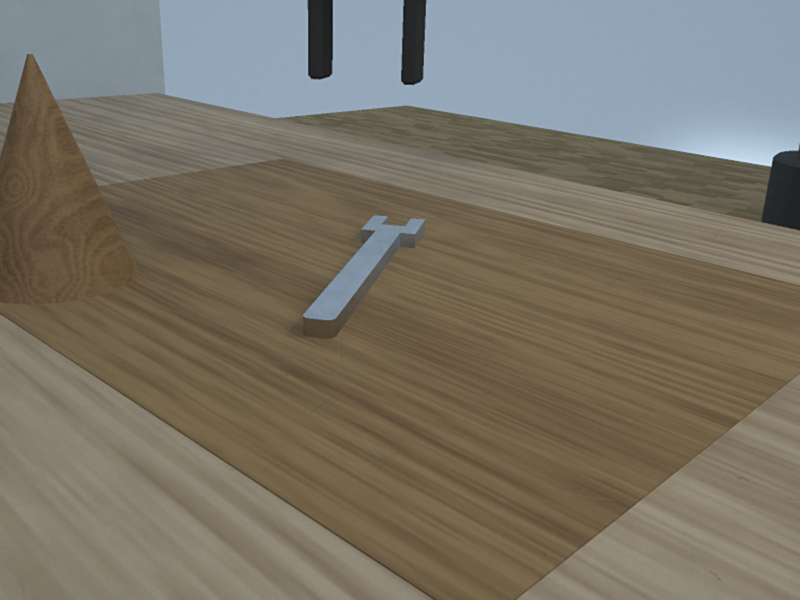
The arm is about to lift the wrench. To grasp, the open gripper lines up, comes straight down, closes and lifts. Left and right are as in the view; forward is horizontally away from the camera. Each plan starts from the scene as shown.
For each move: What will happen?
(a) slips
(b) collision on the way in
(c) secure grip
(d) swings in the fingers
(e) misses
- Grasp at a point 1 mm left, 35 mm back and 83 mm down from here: e
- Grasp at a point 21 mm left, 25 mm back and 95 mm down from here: b
